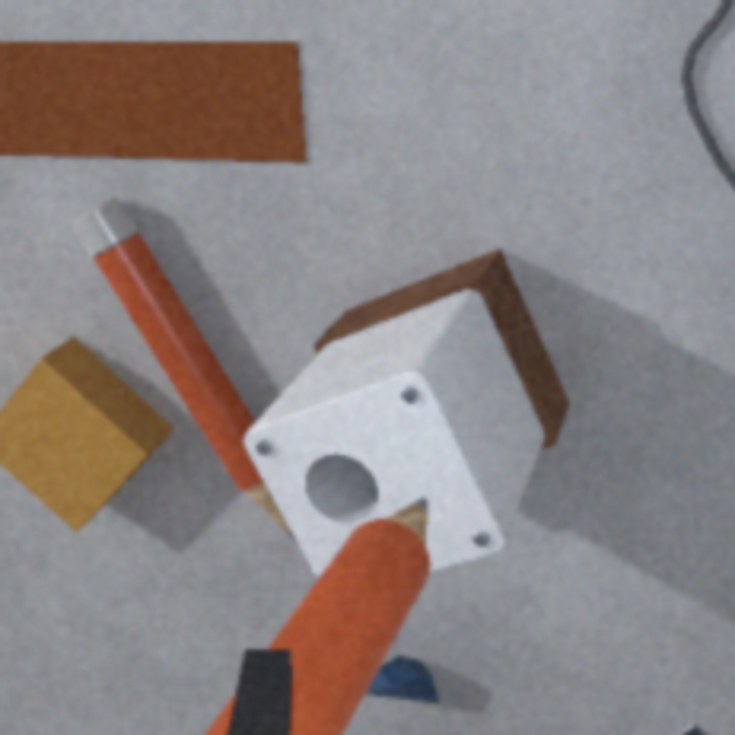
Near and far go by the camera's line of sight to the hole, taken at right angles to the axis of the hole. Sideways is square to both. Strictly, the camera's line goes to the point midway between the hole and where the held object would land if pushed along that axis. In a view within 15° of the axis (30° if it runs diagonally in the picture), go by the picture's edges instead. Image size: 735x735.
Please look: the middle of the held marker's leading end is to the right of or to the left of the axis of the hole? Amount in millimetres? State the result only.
18.5 mm right
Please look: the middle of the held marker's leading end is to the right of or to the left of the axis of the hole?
right
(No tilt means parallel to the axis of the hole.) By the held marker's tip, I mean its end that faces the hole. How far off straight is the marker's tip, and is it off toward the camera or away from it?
4°, away from the camera
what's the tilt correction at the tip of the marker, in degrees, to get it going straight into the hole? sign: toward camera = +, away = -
+4°
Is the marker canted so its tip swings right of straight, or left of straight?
Right
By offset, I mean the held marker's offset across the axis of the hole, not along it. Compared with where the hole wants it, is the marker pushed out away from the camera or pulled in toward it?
Pulled in
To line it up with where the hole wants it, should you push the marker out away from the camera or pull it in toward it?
Push out
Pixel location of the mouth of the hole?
(341, 489)
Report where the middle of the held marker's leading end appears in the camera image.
(424, 501)
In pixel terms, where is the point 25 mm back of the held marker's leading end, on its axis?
(393, 550)
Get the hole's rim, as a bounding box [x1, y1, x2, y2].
[305, 454, 378, 523]
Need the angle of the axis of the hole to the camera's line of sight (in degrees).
34
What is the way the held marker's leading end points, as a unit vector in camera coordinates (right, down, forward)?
[0.26, -0.34, 0.90]
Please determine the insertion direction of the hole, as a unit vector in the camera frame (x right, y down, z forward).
[0.26, -0.42, 0.87]
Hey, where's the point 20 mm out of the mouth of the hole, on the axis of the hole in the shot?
(316, 526)
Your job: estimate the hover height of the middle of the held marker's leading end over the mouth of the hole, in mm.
38.5
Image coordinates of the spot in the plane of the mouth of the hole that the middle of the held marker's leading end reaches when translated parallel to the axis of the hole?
(463, 428)
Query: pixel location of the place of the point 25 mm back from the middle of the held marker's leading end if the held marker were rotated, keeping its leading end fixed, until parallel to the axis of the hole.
(393, 559)
